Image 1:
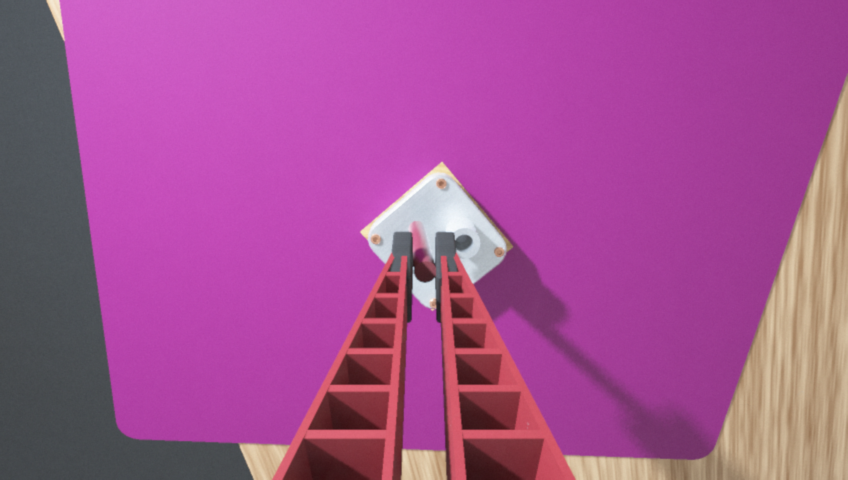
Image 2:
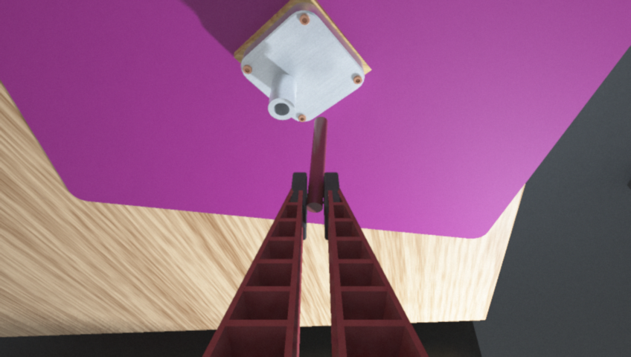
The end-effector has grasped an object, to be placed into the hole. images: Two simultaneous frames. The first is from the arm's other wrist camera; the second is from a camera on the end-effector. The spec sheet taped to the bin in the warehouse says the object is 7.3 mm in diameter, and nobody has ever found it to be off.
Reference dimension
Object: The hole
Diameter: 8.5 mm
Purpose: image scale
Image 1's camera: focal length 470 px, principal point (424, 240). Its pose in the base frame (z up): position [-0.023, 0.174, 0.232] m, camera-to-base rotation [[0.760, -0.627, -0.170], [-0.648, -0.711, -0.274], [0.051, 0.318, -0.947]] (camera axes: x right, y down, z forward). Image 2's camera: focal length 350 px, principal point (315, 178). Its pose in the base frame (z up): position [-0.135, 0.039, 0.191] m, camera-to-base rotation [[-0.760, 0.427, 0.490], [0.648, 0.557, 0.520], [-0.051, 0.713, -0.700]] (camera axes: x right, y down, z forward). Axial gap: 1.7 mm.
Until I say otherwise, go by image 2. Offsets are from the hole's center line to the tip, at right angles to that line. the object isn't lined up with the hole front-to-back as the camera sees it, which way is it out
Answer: back, away from the camera
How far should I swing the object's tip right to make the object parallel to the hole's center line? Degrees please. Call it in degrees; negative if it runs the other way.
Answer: -3.5
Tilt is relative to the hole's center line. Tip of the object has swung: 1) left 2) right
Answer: 2
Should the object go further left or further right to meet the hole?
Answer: left
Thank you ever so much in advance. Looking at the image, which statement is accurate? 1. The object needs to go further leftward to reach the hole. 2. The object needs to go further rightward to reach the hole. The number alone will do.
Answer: 1
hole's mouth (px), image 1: (464, 243)
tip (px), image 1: (416, 228)
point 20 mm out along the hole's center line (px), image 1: (468, 256)
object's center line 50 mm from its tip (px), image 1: (423, 264)
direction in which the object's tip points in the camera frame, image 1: [-0.06, -0.26, 0.96]
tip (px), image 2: (321, 121)
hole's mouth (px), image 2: (281, 109)
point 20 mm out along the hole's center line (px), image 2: (279, 134)
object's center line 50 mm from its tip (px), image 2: (315, 193)
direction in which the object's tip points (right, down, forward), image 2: [0.06, -0.75, 0.66]
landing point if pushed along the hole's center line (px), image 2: (321, 119)
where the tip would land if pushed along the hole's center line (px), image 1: (417, 227)
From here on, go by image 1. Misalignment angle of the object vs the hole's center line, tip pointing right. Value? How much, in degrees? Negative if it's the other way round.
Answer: -3.5
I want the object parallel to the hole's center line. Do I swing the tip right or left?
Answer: right
